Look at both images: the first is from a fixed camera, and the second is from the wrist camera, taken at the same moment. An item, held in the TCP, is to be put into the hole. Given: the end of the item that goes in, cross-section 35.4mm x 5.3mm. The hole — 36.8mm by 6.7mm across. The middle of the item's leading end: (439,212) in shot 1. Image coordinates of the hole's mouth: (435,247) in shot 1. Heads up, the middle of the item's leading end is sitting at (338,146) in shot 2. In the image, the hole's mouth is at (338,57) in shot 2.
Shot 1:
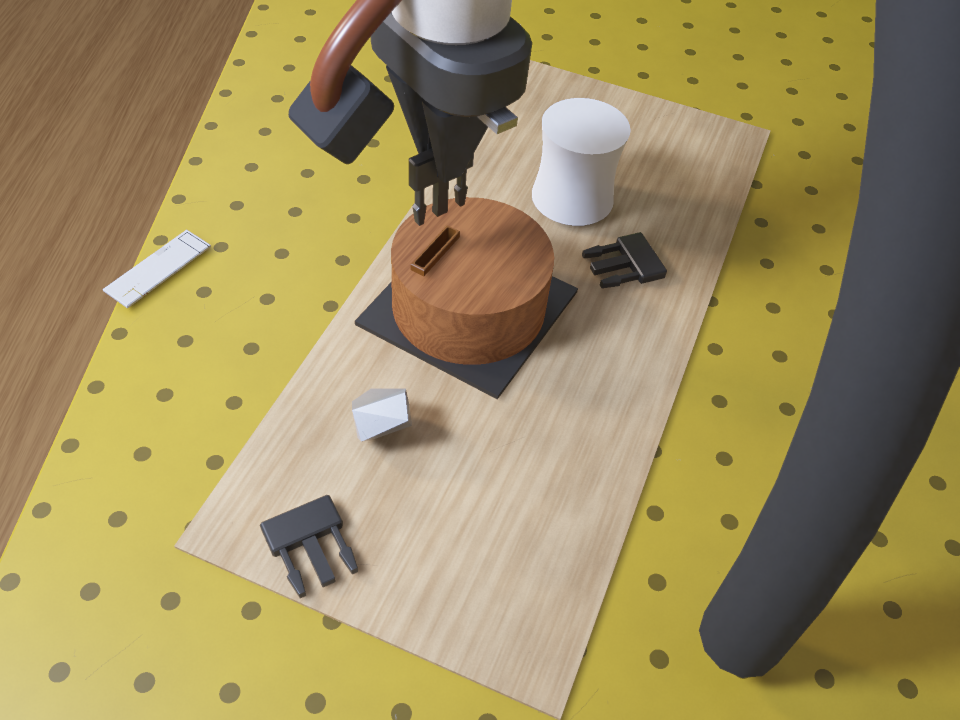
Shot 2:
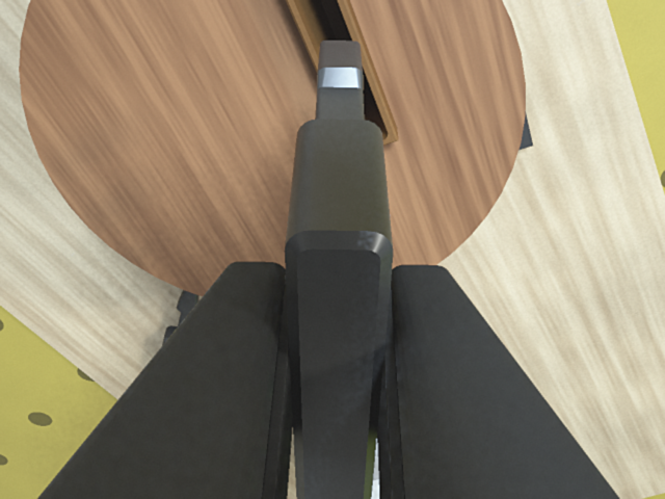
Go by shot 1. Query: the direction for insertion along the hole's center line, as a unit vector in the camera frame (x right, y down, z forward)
[-0.05, 0.61, 0.79]
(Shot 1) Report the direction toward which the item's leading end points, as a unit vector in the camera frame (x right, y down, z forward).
[-0.05, 0.61, 0.79]
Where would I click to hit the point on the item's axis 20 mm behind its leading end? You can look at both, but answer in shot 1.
(440,185)
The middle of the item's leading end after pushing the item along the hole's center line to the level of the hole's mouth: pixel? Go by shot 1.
(438,245)
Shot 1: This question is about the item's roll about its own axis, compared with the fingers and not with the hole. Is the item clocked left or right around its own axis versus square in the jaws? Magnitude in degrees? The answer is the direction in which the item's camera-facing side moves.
0.0°
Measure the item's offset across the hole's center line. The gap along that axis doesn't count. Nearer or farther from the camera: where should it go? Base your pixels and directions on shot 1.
nearer
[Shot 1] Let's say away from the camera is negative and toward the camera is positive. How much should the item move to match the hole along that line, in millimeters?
+1.4 mm
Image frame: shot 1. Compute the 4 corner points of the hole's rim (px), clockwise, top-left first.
(447,226), (457,231), (423,268), (413,263)
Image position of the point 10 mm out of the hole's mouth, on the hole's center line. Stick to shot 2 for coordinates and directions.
(338,83)
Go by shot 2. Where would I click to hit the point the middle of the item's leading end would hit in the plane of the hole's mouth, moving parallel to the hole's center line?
(339,69)
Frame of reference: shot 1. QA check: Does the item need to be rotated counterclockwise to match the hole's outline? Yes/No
Yes
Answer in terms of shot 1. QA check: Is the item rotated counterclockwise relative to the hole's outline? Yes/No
No
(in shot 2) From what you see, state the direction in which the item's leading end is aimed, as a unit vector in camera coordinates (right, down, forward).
[0.00, -0.63, 0.77]
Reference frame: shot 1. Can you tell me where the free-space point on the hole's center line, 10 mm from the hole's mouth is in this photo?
(436,234)
